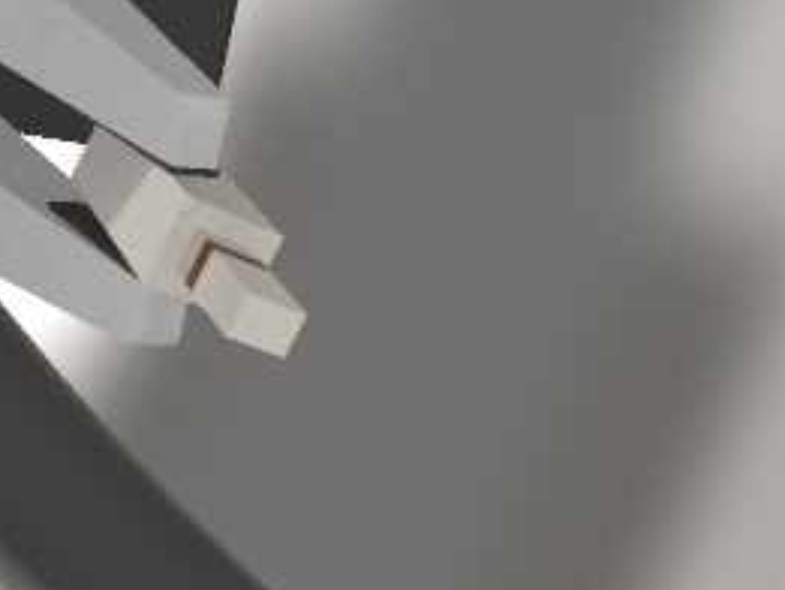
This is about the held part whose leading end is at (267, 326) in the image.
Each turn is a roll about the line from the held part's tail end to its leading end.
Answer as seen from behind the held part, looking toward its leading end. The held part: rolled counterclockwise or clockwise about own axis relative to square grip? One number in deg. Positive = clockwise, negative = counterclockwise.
-15

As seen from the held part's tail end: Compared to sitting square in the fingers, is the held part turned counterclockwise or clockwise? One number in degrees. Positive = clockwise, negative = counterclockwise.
-15

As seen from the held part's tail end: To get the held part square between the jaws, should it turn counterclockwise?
No

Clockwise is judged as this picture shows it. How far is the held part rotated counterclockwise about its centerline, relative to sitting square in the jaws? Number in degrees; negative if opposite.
-15
